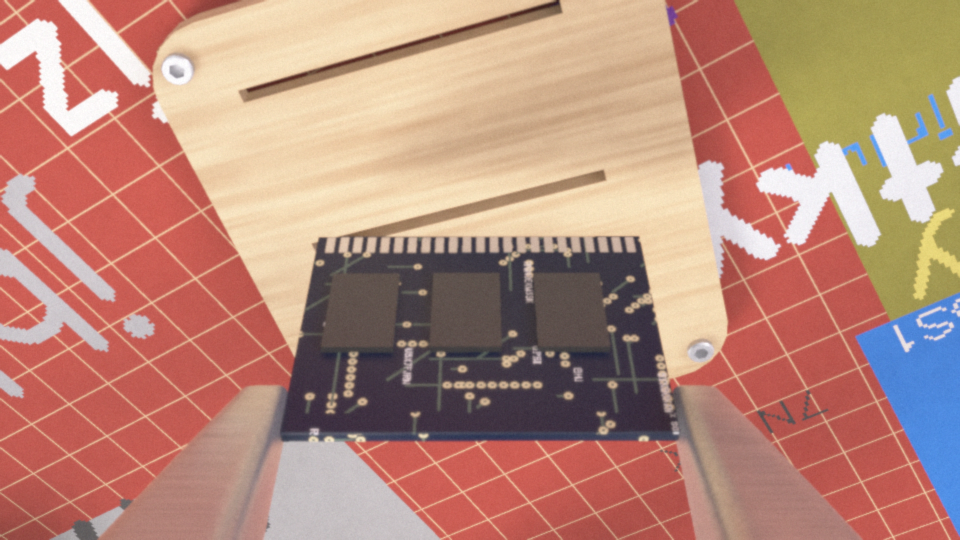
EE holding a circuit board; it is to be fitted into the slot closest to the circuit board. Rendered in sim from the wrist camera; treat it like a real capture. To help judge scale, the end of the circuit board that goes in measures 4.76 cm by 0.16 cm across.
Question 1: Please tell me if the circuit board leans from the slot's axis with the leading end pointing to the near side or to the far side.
Near side
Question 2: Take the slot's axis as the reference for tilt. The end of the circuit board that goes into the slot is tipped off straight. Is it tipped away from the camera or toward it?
toward
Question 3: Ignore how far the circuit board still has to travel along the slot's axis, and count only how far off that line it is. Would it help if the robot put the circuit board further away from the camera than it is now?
Yes
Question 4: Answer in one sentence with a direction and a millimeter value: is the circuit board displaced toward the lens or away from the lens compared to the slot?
It is displaced 1.6 mm toward the lens.
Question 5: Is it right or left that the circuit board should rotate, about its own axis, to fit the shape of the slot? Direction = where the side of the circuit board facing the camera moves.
Left
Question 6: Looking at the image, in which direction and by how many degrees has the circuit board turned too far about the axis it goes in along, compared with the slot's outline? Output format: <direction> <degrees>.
clockwise 16.6
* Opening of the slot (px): [455, 212]
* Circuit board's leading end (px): [479, 239]
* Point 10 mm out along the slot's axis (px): [454, 249]
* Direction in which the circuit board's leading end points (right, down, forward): [0.00, -0.63, 0.78]
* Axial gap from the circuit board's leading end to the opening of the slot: 9.8 mm
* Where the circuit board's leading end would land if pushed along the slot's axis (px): [479, 204]
